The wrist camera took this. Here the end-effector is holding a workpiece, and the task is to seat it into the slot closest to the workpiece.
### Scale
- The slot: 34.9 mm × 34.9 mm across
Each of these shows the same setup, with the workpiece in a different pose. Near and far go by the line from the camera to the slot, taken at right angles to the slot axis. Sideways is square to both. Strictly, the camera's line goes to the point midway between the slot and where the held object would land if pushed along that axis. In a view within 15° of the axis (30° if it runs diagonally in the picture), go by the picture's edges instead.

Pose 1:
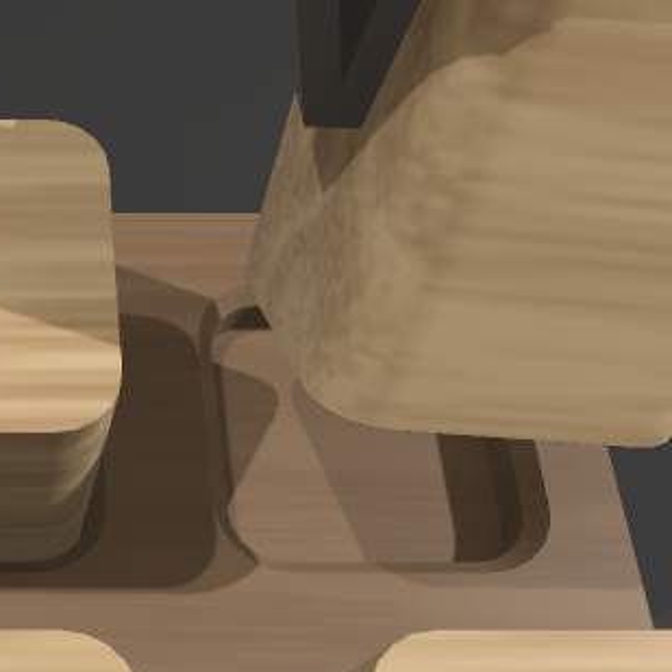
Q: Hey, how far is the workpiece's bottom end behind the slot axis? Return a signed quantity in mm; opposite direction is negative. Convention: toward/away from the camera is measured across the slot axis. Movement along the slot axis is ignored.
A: -2.5

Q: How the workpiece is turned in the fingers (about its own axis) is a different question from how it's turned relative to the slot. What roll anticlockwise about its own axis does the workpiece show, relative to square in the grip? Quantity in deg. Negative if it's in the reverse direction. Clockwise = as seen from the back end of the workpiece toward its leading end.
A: 2
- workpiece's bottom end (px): (437, 343)
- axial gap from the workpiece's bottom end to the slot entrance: 21.0 mm

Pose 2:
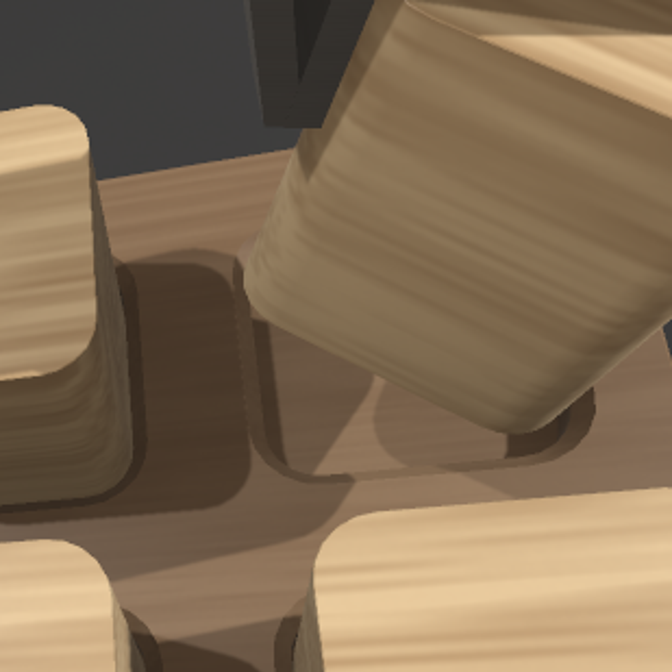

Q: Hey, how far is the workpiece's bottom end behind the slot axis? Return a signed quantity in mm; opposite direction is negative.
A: -1.6

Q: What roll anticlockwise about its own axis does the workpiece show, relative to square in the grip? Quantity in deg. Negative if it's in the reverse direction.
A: -32
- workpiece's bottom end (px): (439, 255)
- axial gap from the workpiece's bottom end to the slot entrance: 19.1 mm

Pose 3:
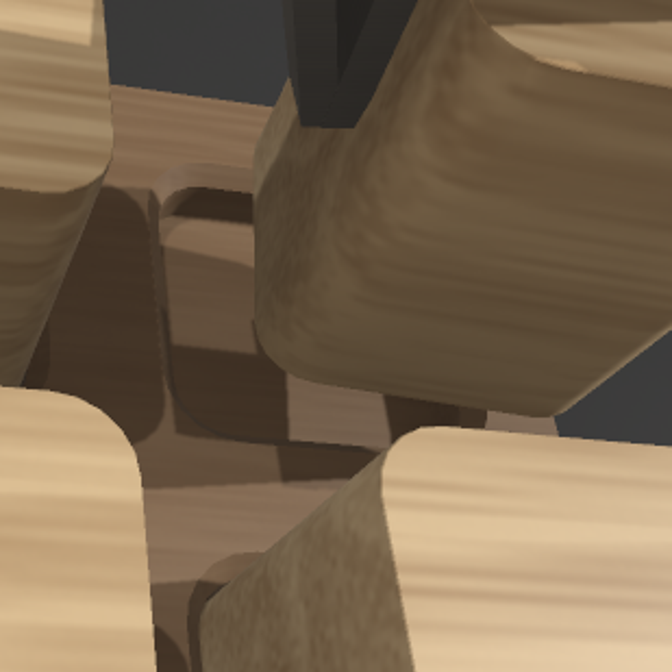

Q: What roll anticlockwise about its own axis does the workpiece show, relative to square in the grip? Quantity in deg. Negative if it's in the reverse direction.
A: -6
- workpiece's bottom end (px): (410, 262)
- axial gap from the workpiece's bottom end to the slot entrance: 11.4 mm
